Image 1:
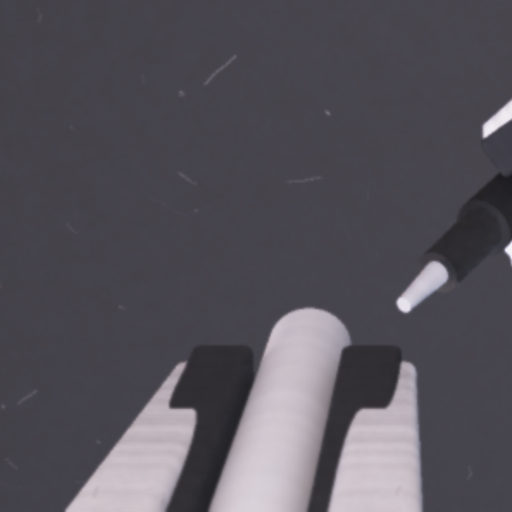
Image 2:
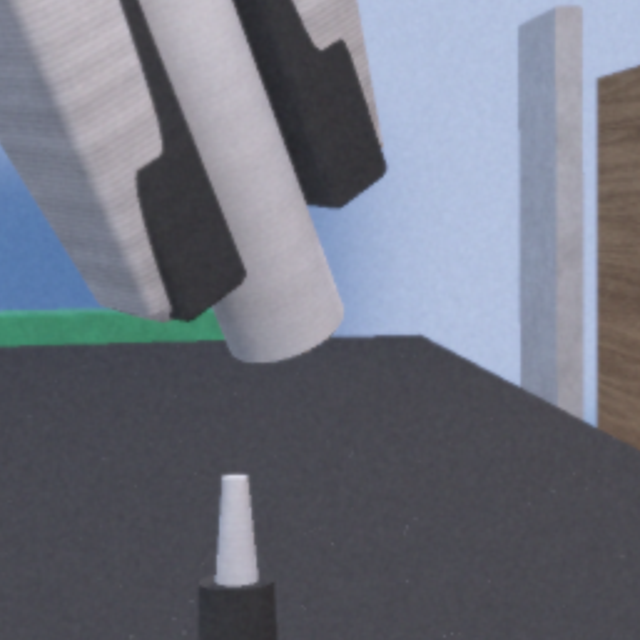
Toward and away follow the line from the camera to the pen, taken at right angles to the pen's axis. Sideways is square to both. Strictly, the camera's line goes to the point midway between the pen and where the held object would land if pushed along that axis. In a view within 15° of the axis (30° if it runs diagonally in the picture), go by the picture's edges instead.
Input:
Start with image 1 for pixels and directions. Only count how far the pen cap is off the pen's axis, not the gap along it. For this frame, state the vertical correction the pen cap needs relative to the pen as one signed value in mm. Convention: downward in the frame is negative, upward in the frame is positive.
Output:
-4 mm
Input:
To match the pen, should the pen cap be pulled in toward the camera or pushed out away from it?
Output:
Pulled in
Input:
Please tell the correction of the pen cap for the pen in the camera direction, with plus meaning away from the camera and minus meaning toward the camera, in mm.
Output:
-5 mm
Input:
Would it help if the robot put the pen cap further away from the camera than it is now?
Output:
No
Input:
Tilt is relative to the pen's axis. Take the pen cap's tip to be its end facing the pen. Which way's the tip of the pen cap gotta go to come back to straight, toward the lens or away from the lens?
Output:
Toward
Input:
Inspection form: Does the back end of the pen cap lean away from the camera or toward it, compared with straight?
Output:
The back end leans 24.7° toward the camera.
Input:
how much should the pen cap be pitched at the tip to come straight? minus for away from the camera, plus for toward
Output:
+24.7°
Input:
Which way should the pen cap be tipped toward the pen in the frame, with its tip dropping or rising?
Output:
dropping
